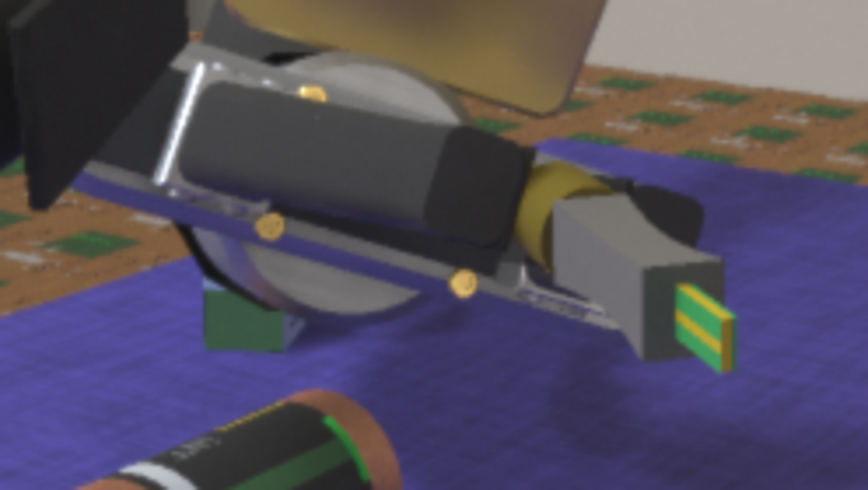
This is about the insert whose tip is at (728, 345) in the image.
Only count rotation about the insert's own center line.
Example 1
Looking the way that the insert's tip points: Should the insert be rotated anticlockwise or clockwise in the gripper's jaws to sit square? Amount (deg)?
21° anticlockwise
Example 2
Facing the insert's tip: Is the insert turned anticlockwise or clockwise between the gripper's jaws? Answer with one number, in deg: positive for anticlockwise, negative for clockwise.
+21
